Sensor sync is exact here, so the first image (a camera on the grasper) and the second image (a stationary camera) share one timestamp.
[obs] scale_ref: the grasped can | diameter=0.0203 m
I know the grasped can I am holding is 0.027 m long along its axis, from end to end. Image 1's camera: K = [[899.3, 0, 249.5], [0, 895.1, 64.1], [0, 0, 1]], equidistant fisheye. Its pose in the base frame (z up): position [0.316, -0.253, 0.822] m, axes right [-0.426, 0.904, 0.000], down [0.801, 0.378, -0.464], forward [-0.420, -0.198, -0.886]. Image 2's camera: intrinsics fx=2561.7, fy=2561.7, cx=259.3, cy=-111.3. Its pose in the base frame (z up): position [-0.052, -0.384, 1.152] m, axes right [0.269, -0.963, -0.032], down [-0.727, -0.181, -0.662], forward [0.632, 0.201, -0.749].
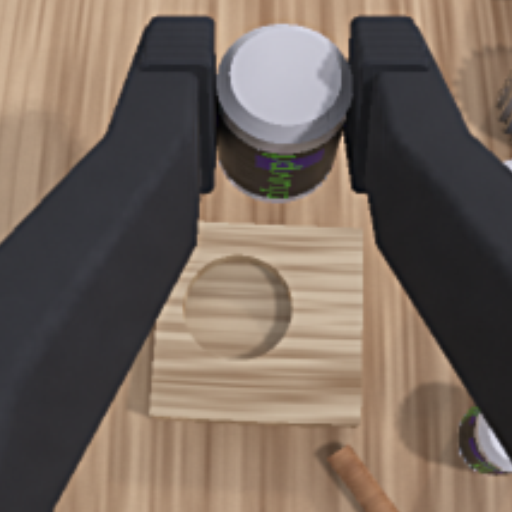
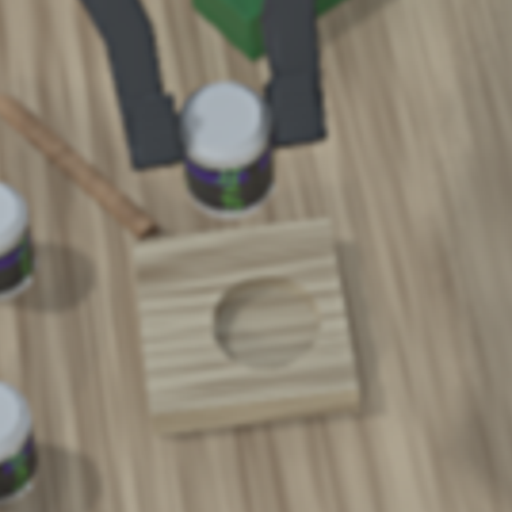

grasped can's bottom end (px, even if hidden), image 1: (275, 152)
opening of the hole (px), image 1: (237, 307)
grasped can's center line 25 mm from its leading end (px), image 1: (285, 82)
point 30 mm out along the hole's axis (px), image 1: (236, 278)
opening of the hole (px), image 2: (266, 321)
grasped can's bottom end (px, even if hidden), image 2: (231, 183)
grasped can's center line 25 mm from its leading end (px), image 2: (223, 121)
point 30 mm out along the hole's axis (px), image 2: (262, 255)
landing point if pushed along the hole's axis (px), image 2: (244, 363)
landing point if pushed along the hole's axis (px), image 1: (267, 266)
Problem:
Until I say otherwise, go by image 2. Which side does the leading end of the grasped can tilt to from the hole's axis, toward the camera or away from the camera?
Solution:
away
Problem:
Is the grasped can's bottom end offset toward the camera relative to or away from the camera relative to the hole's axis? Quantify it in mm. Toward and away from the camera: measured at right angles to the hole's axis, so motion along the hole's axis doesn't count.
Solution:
toward, 11.5 mm
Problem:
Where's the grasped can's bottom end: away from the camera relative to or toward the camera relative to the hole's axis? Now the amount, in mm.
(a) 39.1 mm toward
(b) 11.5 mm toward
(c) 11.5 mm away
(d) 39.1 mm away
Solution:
b
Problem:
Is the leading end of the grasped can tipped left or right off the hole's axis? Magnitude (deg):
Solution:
right, 1.5°
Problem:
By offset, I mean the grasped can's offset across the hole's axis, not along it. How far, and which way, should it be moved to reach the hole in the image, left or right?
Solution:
6.1 mm right
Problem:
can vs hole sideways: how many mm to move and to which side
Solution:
6.1 mm, right
